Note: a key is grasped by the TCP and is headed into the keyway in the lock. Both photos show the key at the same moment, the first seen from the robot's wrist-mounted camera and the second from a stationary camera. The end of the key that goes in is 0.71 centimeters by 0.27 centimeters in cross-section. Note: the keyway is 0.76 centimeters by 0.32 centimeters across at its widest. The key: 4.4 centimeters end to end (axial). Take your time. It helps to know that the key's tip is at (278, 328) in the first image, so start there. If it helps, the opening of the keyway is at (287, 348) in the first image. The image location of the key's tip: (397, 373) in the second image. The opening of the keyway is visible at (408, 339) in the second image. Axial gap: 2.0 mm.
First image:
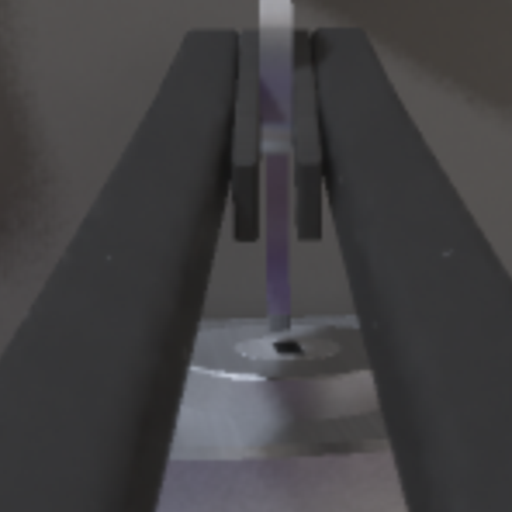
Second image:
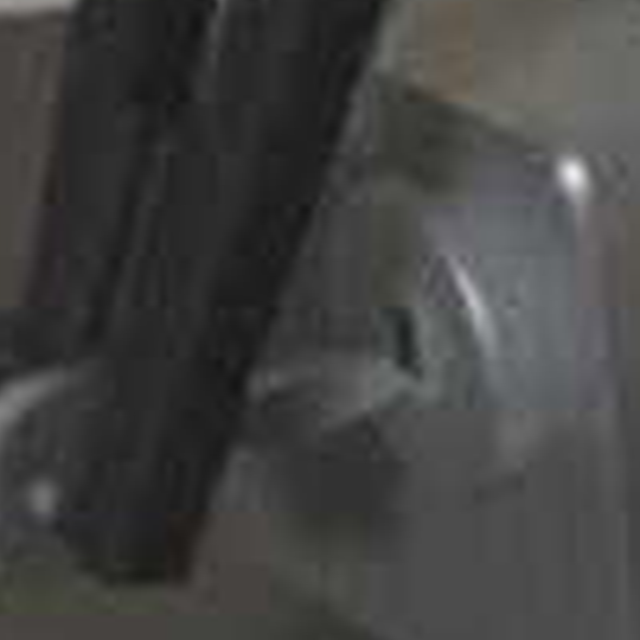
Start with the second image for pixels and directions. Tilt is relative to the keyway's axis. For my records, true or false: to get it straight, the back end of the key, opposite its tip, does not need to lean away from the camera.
False
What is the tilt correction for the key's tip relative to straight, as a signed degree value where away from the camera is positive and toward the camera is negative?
-3°
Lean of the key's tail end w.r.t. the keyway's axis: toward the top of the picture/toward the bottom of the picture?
Up
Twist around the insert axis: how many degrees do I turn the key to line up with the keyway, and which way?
8°, counterclockwise
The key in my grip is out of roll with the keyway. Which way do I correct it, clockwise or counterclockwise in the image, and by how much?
Counterclockwise, by 8°.
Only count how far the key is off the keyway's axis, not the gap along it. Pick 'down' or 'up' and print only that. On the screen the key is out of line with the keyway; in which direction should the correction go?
up
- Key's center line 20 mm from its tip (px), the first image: (277, 178)
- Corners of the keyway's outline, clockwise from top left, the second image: (394, 298), (412, 307), (422, 380), (403, 370)
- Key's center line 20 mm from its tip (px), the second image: (219, 429)
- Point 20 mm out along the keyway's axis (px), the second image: (229, 407)
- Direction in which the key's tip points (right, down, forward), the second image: [0.81, -0.19, 0.56]
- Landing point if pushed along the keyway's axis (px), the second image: (415, 366)
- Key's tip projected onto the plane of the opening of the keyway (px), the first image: (278, 343)
